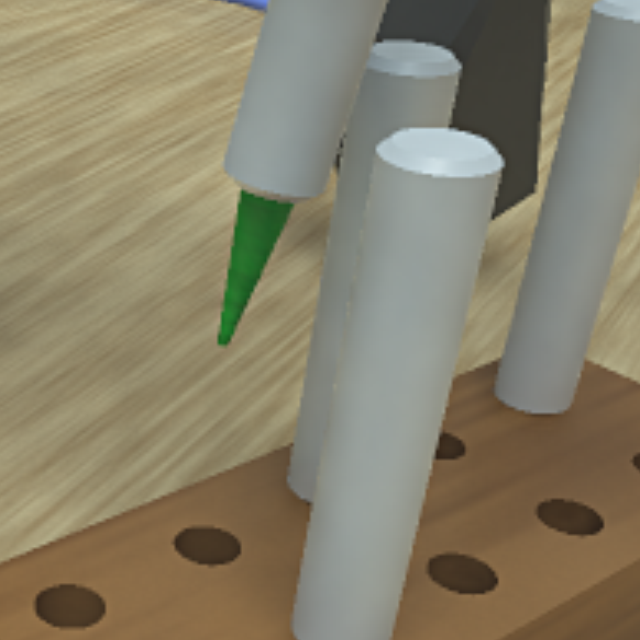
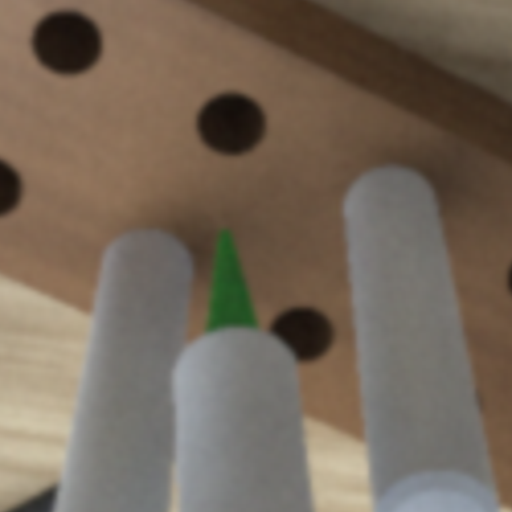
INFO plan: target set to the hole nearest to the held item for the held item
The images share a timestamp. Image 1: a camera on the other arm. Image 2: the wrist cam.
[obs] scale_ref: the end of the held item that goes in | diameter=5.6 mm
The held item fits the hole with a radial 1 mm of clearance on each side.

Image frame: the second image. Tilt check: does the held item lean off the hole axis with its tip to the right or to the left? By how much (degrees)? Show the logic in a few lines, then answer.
Tip at [225, 234]
30 mm back along its center line: [244, 488]
If it were straight, that would be at [213, 444]
The difference has a component of 33.0 px to the right
At about 13.65 px/mm, that's 33.0 / 13.65 = 2.4 mm
Its tail end leans asin(2.4 / 30) = 5° that way, so its tip points to the left
Answer: Left, 5°
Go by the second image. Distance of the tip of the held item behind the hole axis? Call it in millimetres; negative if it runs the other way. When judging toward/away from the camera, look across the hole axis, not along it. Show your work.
The second image: tip at [225, 234], hole at [231, 124]
The first image: tip at [222, 344], hole at [207, 545]
Let g be the gap along the axis, d the offset away from the second image's camera, and s the offset to the right in the second image
s ≈ 0.0 mm
In the second image it looks 10.0 mm out along the axis: 0.44 g + 0.9 d = 10.0
In the first image it looks 20.6 mm out along the axis: 0.82 g - 0.17 d + 0.55 s = 20.6
Solving: g = 24.9 mm, d = -1.1 mm
Answer: -1.1
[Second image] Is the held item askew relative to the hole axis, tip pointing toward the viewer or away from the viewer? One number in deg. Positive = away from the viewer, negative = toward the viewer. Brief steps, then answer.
If it were straight, the held item would be seen about 30° from end-on
It's seen about 38° from end-on
Its tail end leans 38 - 30 = 8° away from the viewer, so its tip points toward the viewer
Answer: -8
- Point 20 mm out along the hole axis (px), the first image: [227, 389]
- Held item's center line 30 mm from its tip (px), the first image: [312, 49]
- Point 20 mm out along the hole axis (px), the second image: [226, 218]
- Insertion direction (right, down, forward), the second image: [0.02, -0.38, 0.93]
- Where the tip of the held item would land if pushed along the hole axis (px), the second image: [231, 114]
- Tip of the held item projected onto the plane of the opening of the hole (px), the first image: [197, 542]
